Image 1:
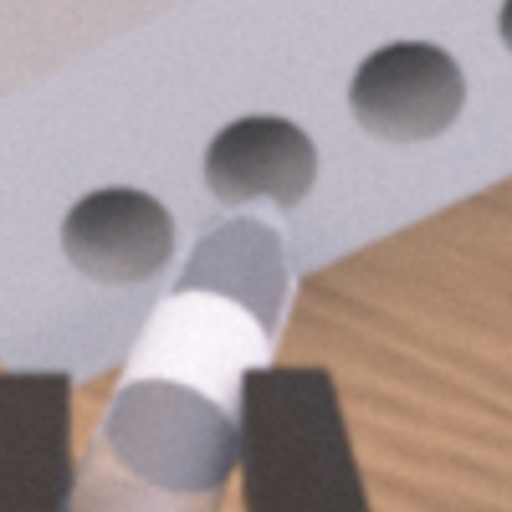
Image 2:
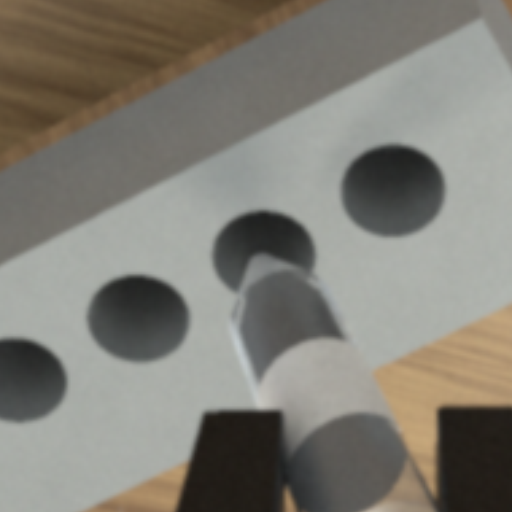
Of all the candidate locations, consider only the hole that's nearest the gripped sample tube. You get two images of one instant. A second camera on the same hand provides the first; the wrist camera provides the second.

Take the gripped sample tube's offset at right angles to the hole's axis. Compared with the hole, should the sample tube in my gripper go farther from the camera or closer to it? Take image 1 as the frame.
It should go closer to the camera.

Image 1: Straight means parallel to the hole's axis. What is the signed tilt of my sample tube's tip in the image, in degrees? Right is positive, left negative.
17.1°

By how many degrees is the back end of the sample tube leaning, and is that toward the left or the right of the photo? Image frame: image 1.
17.1°, toward the left.

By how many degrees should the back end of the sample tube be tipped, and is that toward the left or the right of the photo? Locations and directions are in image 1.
17.1°, toward the right.
